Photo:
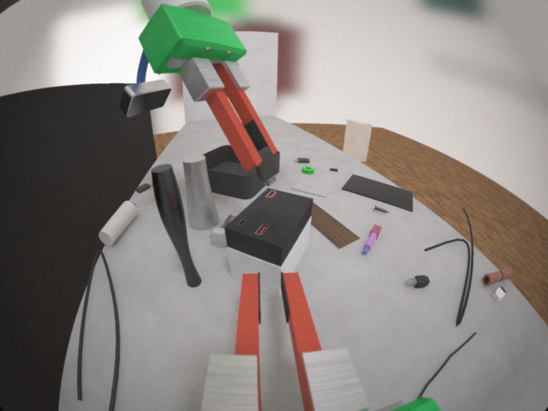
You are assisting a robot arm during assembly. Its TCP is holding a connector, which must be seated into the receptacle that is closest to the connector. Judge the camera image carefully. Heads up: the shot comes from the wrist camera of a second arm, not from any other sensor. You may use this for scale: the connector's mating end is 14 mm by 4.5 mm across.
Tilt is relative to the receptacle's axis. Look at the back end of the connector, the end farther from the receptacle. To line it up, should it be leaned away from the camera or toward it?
Away
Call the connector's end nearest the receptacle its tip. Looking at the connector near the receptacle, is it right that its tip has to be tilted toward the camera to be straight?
Yes
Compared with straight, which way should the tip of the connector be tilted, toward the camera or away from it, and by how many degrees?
Toward the camera, 11°
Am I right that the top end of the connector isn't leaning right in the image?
Yes
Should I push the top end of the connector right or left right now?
Right
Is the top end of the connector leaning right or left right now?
Left
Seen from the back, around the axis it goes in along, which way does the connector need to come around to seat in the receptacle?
Counterclockwise
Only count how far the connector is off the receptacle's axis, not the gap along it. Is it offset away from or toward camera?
Toward
